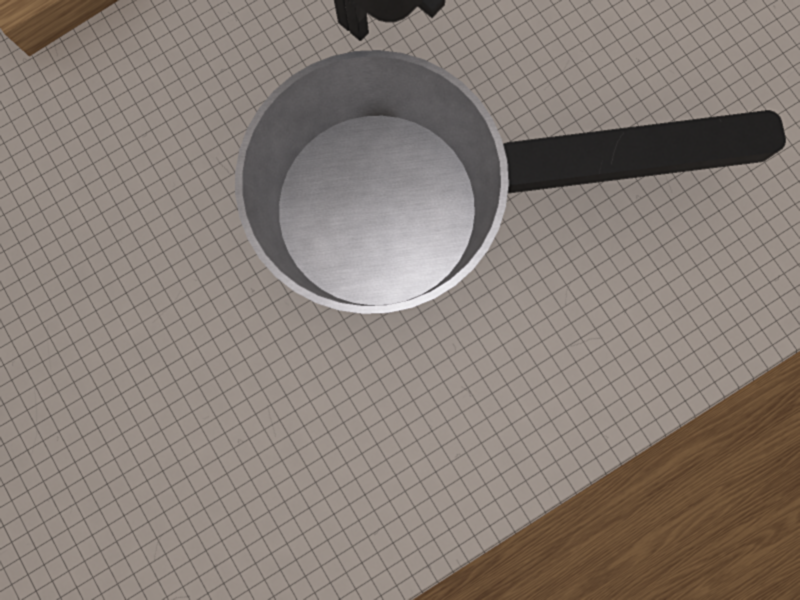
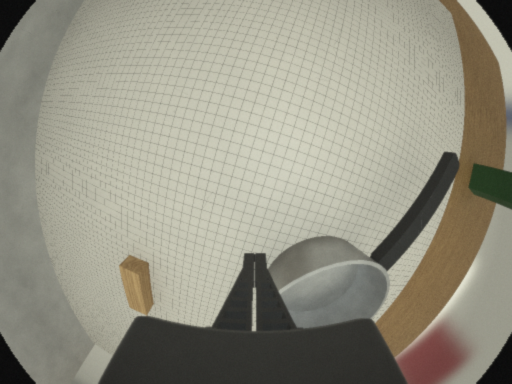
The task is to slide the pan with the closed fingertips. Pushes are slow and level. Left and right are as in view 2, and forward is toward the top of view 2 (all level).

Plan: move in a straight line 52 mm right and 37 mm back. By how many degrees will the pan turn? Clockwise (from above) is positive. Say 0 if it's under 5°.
0

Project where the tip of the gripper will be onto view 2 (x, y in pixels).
(312, 286)

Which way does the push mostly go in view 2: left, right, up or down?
right

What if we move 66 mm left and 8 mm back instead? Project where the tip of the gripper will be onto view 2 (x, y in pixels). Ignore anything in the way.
(178, 260)

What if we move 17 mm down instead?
(255, 245)
